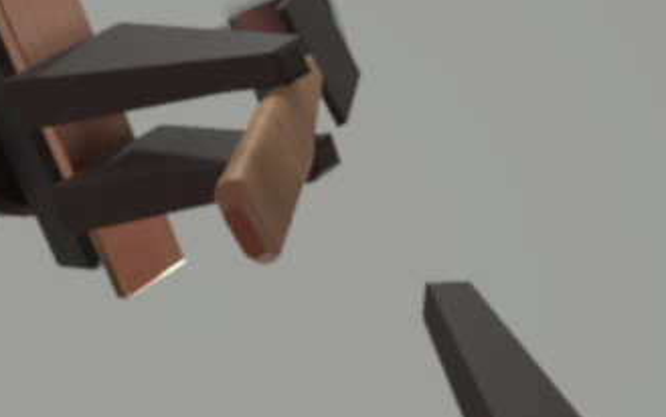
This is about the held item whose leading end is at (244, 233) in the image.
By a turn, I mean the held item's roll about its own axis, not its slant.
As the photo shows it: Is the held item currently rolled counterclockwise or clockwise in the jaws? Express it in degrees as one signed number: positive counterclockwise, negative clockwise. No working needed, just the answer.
+9
